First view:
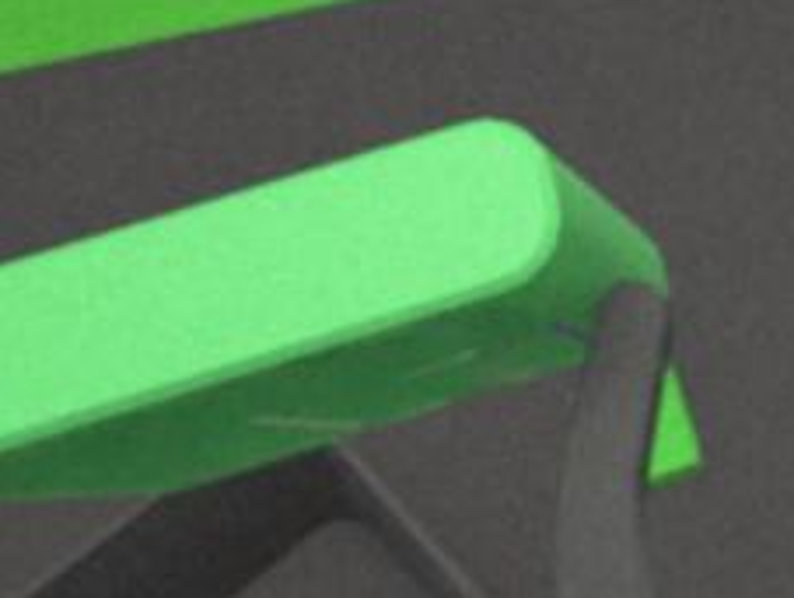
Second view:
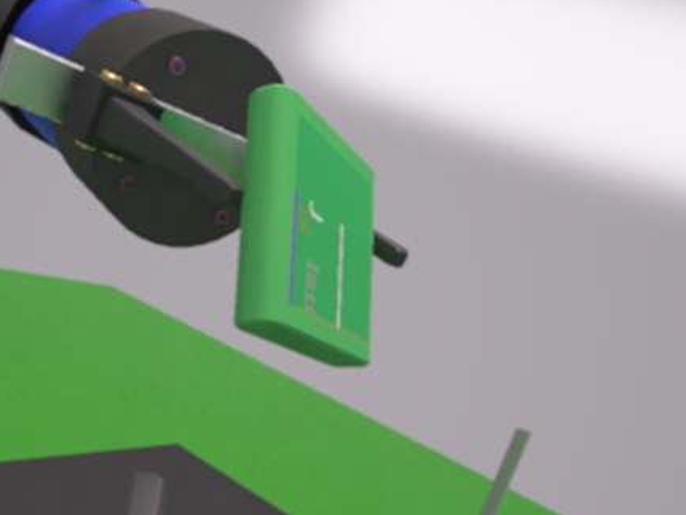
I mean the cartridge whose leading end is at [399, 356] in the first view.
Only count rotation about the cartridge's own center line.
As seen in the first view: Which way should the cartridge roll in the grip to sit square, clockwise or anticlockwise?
Clockwise
